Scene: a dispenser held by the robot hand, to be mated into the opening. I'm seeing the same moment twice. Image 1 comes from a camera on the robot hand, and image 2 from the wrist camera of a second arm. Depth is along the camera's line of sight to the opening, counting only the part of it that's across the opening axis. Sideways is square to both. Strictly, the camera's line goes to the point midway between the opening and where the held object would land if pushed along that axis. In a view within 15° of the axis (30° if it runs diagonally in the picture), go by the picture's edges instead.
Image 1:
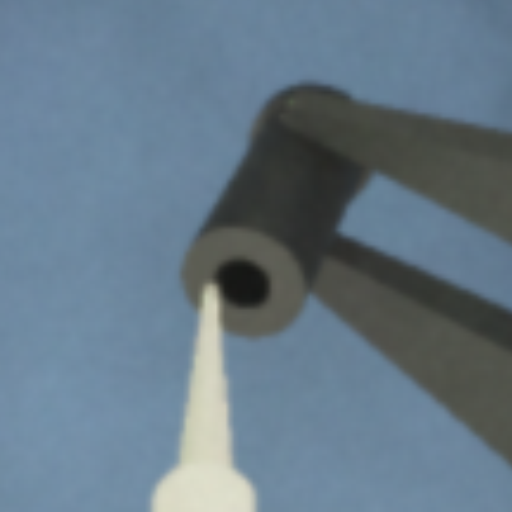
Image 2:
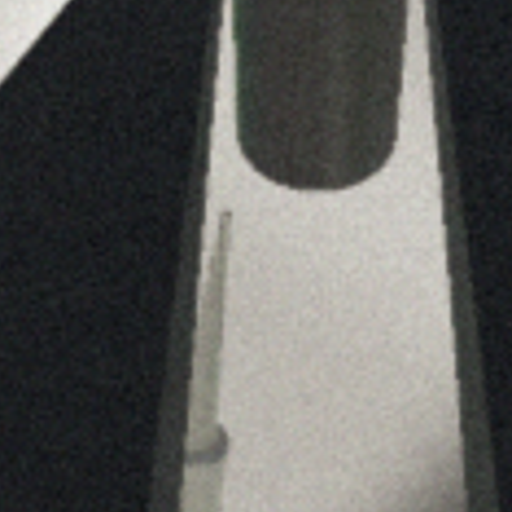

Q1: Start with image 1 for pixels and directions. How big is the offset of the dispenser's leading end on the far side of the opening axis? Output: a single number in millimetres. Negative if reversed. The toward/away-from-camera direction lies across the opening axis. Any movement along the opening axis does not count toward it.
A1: -10.8
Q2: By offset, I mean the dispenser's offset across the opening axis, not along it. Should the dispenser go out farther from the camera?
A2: Yes
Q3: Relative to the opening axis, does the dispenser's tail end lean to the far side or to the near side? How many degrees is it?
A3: Near side, 7°
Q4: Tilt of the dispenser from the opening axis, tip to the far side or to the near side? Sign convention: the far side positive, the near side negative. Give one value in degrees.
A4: 7
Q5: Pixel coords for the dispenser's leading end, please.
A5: (210, 289)
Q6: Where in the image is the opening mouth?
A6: (242, 284)
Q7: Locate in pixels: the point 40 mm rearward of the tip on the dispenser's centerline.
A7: (204, 495)
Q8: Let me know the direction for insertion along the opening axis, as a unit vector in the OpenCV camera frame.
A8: [0.30, -0.62, 0.73]
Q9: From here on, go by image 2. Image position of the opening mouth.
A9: (316, 131)
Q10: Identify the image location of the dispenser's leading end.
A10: (226, 212)
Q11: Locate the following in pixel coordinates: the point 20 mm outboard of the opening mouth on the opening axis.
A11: (313, 241)
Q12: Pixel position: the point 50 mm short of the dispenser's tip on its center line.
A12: (187, 480)
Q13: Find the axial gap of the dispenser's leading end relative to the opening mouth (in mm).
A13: 19.1 mm
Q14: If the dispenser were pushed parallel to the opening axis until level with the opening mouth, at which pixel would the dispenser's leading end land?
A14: (222, 105)
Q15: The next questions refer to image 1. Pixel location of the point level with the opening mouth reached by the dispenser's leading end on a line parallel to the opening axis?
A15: (251, 215)
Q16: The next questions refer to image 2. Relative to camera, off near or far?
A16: Far
